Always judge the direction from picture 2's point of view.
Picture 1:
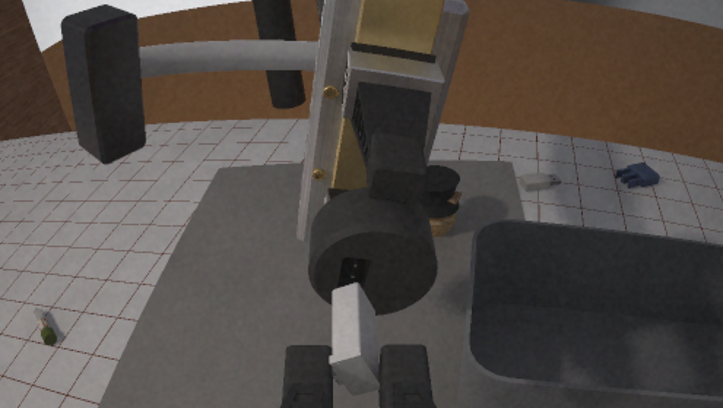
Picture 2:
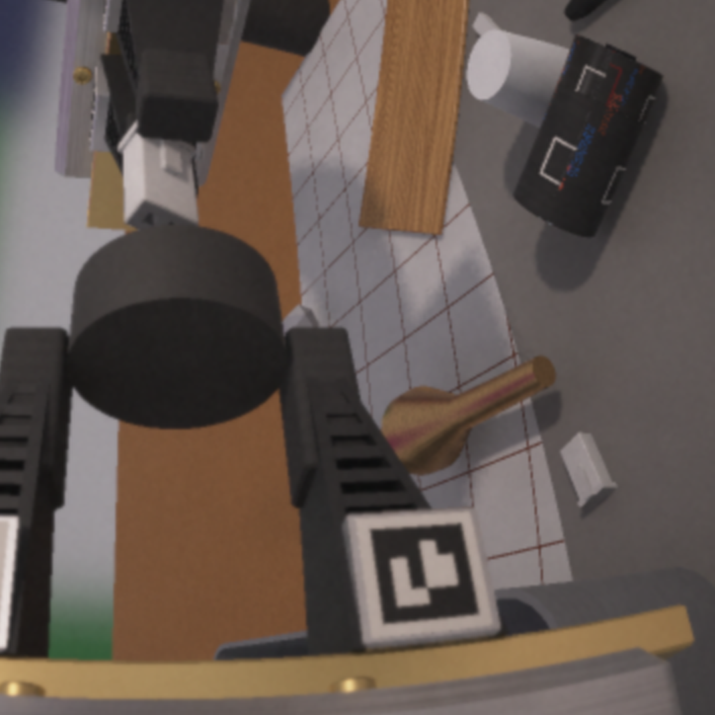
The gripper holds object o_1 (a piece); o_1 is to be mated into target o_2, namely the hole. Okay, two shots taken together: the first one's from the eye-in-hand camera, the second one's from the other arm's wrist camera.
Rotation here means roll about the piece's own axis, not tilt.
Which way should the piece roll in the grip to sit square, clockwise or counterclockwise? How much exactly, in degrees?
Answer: counterclockwise, 24°
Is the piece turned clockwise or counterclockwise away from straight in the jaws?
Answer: clockwise
